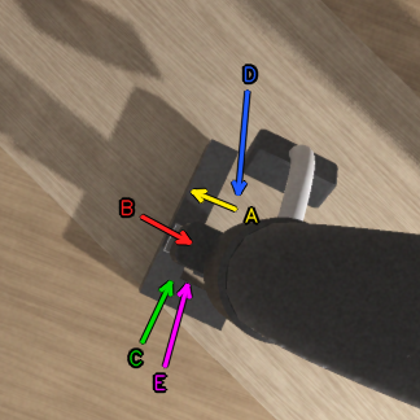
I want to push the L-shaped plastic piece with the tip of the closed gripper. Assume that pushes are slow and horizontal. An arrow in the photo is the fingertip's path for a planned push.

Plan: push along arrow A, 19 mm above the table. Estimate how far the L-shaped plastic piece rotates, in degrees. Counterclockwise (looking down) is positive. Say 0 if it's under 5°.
21
